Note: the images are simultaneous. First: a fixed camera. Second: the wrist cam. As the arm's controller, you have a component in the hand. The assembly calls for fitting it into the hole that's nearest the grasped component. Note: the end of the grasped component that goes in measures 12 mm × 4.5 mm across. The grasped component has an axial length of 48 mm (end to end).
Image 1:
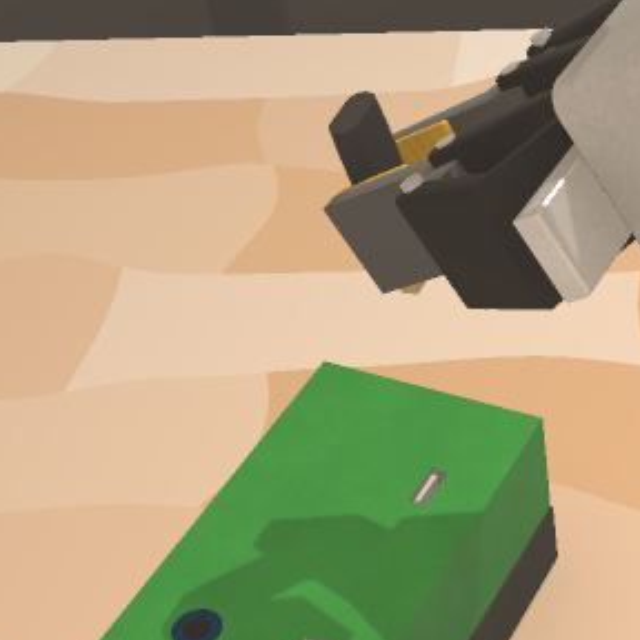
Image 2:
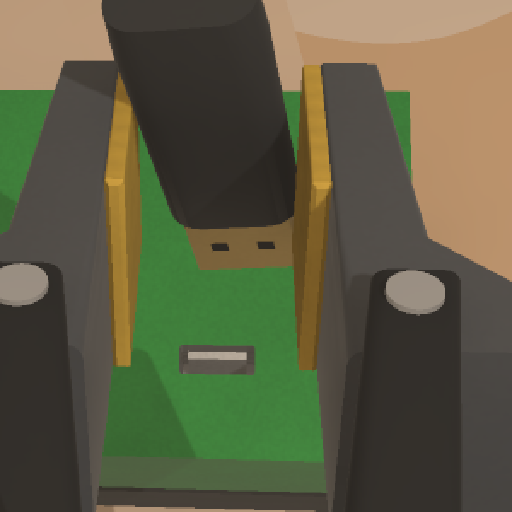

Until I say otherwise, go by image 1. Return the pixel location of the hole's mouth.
[428, 486]
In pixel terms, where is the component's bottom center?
[421, 276]
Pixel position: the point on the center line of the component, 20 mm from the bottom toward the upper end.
[393, 210]
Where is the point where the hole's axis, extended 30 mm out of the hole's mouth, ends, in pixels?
[415, 396]
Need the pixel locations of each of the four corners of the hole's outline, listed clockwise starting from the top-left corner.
[431, 467], [448, 472], [426, 506], [408, 501]
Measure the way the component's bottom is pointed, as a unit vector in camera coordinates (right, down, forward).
[0.26, 0.73, 0.64]
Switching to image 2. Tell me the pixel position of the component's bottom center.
[249, 252]
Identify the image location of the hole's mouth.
[217, 359]
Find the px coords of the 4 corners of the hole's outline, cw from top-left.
[179, 344], [255, 345], [254, 375], [178, 373]
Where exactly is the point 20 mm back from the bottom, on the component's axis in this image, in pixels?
[225, 163]
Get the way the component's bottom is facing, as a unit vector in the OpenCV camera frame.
[0.20, 0.49, 0.85]
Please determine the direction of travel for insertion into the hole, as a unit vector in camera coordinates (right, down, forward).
[0.08, 0.35, 0.94]
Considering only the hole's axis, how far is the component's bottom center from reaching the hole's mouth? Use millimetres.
63.1 mm
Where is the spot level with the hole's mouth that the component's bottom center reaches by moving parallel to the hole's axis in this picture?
[250, 377]
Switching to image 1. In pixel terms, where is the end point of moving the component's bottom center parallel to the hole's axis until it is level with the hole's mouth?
[448, 474]
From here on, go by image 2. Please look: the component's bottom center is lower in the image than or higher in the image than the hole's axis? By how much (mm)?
3.1 mm lower
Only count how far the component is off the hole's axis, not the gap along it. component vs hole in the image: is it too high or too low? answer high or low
low
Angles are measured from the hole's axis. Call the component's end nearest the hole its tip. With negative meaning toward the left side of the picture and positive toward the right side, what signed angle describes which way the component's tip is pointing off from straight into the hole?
+7°
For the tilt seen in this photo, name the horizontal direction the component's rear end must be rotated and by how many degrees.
Right, 7°
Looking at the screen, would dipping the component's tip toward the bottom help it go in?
No
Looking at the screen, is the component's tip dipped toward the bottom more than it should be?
Yes
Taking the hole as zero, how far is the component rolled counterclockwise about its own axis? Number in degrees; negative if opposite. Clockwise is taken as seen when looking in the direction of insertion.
0
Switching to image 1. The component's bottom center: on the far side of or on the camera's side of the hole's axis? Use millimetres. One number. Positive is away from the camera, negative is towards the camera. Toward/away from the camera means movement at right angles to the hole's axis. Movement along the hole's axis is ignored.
3.1
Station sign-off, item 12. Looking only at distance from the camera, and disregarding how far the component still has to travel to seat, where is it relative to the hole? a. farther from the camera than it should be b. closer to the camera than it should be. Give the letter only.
a
